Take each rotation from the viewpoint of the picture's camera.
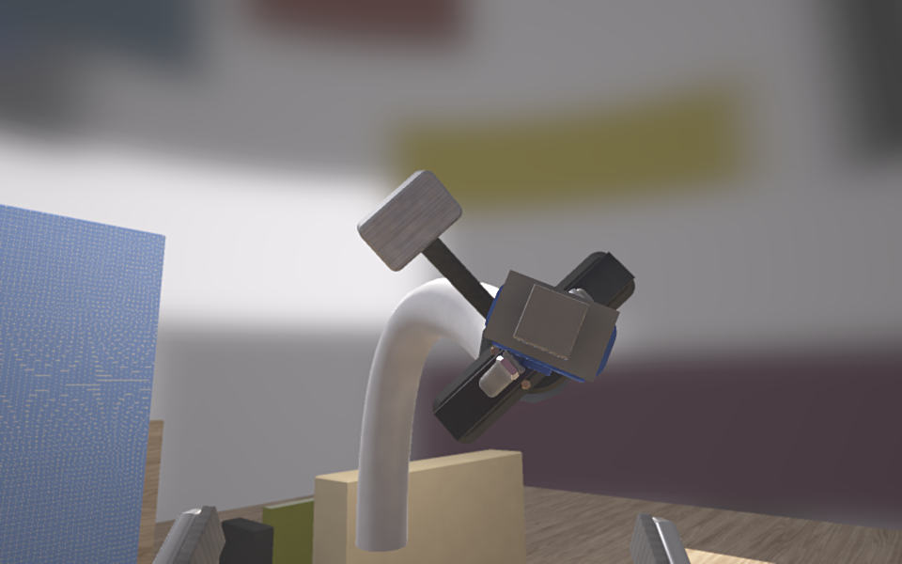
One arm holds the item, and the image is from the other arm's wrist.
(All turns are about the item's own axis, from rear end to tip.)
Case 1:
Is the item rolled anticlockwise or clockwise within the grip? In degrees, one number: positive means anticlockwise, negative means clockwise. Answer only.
25
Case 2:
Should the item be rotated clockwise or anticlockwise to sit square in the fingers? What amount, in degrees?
25 degrees clockwise
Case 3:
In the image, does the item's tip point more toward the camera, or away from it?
Toward
